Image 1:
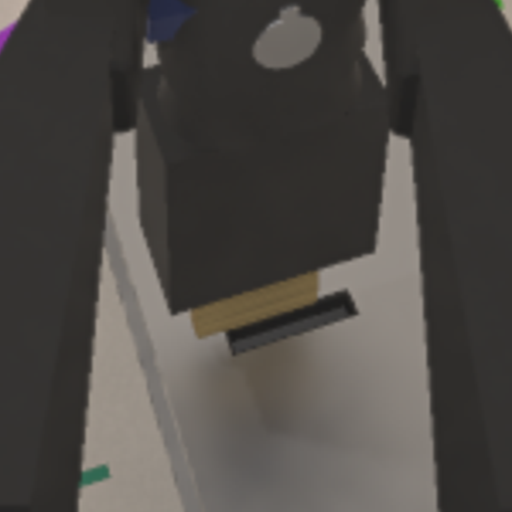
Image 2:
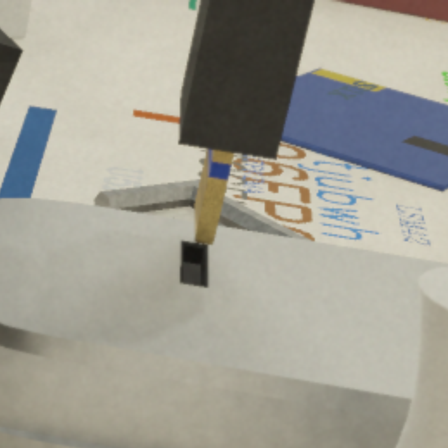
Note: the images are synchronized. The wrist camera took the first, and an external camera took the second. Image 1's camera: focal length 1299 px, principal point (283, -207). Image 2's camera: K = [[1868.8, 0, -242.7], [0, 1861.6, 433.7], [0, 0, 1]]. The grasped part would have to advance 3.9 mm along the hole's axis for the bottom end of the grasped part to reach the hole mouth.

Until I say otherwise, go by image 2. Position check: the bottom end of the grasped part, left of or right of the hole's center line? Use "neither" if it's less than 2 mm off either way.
neither

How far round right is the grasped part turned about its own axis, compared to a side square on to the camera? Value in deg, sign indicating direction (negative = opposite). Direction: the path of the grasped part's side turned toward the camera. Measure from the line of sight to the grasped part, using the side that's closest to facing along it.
4

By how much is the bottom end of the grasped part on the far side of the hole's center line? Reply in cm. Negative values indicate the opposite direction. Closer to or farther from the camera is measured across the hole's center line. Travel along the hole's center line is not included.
0.5

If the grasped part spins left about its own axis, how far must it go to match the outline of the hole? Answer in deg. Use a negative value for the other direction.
0

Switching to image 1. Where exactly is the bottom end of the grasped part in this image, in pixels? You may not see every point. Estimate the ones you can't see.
(254, 311)

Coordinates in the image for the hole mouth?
(291, 321)

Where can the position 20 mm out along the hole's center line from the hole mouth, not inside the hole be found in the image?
(298, 218)

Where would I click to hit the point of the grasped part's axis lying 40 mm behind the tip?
(260, 78)

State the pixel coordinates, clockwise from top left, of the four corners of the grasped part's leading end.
(193, 321), (306, 285), (314, 302), (199, 339)

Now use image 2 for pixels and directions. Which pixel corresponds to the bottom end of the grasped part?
(203, 225)

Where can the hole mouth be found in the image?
(194, 263)

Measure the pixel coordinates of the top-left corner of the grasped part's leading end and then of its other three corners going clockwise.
(194, 206), (212, 209), (212, 245), (194, 242)

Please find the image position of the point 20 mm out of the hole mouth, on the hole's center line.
(226, 121)

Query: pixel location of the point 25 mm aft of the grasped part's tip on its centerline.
(244, 46)

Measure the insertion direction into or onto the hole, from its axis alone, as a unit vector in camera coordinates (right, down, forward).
[-0.10, 0.88, 0.47]

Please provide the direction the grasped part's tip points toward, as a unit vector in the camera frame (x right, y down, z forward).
[-0.10, 0.88, 0.47]

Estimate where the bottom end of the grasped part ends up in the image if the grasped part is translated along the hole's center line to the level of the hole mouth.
(197, 251)

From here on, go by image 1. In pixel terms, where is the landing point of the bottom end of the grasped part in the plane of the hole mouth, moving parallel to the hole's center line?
(253, 330)
